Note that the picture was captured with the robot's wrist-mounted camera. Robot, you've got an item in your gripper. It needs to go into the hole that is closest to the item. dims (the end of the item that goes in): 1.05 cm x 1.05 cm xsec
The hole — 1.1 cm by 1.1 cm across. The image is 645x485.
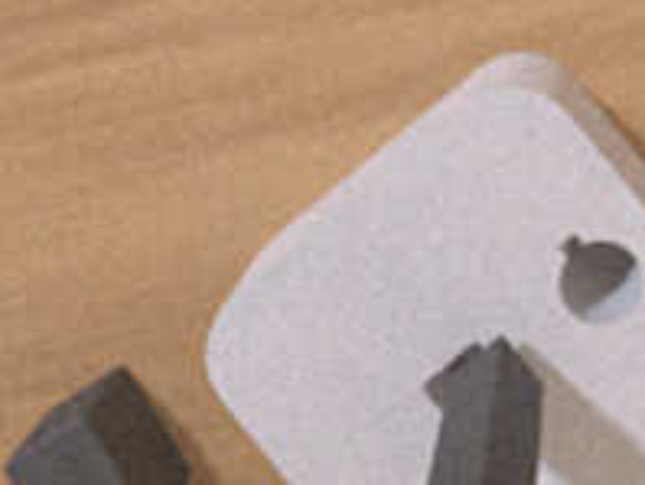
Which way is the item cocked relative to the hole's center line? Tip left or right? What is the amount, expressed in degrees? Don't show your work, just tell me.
1° left
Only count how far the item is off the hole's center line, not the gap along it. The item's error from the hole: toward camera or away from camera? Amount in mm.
Toward camera, 4.4 mm.
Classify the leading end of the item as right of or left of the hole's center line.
right
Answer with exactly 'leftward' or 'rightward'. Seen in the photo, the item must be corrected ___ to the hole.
leftward
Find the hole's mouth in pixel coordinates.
[471, 392]
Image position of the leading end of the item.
[496, 381]
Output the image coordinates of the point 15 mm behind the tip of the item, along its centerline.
[488, 443]
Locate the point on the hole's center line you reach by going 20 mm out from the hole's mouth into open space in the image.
[452, 479]
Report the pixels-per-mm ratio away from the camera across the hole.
6.6
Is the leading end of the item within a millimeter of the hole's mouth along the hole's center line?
no
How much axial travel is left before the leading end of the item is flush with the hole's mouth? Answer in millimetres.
3.5 mm
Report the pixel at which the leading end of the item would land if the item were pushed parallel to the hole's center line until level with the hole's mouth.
[499, 368]
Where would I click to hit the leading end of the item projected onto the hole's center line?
[468, 406]
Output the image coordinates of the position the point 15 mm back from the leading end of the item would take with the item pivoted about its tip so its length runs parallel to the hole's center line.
[485, 445]
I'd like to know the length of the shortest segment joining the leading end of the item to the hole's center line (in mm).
5.6
